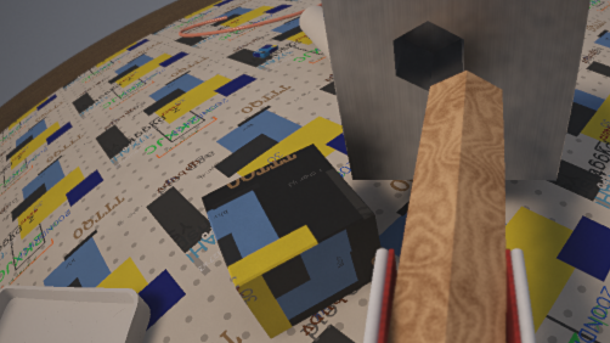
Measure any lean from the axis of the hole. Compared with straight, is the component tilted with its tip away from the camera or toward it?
It's tilted with its tip toward the camera.
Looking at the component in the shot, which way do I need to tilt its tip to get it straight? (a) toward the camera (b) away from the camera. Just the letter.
b
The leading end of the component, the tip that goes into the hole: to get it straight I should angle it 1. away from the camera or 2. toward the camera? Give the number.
1
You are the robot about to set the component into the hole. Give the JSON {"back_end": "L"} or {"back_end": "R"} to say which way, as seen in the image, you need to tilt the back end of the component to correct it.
{"back_end": "R"}
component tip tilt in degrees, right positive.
4
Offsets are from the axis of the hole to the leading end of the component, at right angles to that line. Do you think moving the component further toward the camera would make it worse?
No
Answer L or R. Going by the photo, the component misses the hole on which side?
R
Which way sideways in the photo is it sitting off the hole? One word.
right
